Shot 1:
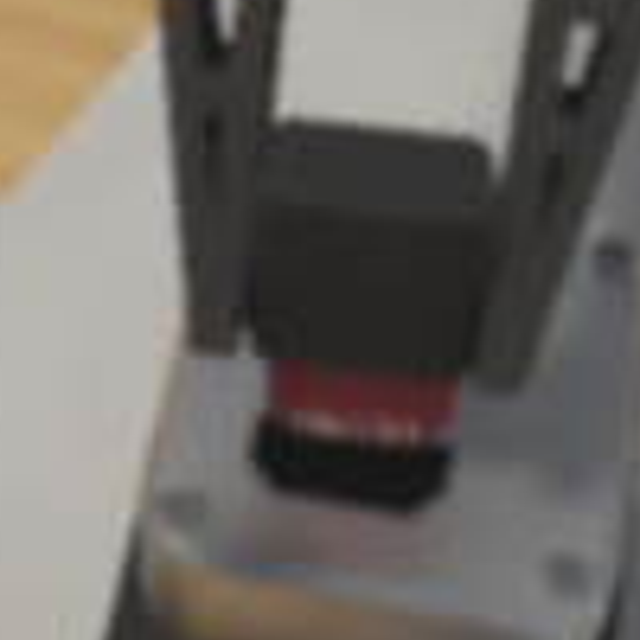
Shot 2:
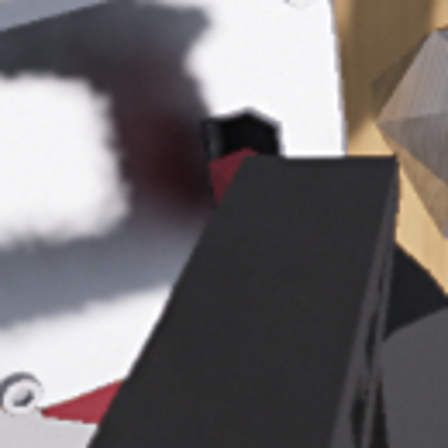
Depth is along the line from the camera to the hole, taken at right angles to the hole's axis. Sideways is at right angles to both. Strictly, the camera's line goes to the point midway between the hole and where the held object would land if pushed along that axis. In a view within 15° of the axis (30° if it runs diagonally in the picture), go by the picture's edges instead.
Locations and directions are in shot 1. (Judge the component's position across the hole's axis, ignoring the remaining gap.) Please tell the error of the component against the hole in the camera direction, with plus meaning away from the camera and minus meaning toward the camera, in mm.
+3.2 mm
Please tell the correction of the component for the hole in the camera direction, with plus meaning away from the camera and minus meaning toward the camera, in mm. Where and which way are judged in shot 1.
-3.2 mm
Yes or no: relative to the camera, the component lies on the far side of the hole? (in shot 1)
Yes
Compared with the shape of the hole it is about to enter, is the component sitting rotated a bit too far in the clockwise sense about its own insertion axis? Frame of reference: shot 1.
No
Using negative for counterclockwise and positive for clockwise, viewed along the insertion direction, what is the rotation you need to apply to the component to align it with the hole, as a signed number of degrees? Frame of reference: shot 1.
+2°
